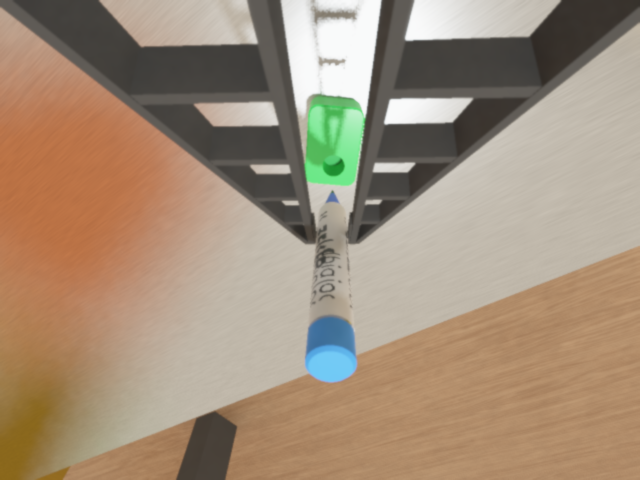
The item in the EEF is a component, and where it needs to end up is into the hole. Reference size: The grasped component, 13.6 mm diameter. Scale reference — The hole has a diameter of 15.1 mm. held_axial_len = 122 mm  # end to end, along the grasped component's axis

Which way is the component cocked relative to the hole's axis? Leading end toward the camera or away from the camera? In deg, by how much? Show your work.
Leading end at [332, 191]
50 mm back along its center line: [332, 232]
If it were straight, that would be at [332, 239]
The difference has a component of 6.7 px toward the camera
At about 1.87 px/mm, that's 6.7 / 1.87 = 3.6 mm
Its back end leans asin(3.6 / 50) = 4° that way, so its leading end points away from the camera
Final answer: away, 4°
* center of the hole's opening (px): [333, 166]
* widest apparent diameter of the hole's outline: 22 px
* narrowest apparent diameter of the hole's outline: 21 px
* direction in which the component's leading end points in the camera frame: [0.04, -0.50, 0.87]
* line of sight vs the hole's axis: 22°
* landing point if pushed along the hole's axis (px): [332, 164]
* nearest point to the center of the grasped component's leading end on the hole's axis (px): [334, 192]
